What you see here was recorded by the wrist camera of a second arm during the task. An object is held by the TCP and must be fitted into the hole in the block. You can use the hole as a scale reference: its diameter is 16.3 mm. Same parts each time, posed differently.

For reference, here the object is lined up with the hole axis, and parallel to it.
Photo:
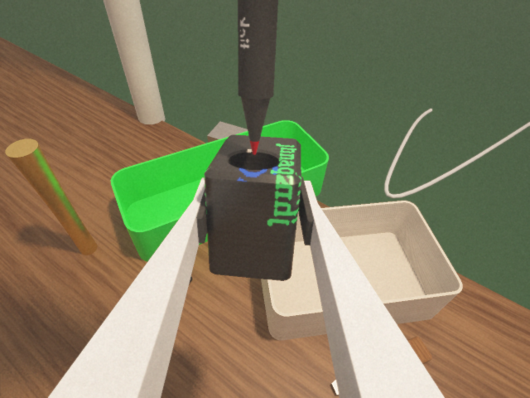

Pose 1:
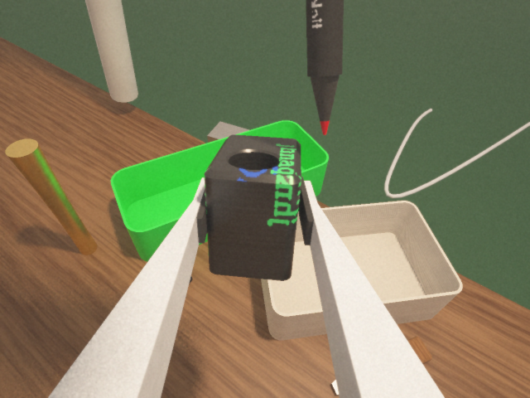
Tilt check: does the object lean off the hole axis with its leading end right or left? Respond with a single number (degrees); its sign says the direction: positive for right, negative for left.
7.0

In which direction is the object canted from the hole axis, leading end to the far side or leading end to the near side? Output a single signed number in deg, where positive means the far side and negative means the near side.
-3.7

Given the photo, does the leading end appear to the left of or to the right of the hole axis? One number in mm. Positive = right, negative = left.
21.8
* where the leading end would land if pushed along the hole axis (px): (321, 155)

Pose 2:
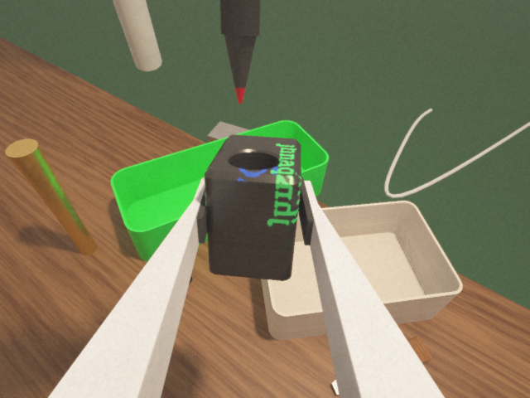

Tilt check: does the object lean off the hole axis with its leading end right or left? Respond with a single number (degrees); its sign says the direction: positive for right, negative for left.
0.0

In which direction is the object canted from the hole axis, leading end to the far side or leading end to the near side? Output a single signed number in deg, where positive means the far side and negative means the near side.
0.0

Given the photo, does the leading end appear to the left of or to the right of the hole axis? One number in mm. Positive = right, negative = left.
-4.5
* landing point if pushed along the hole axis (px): (239, 157)
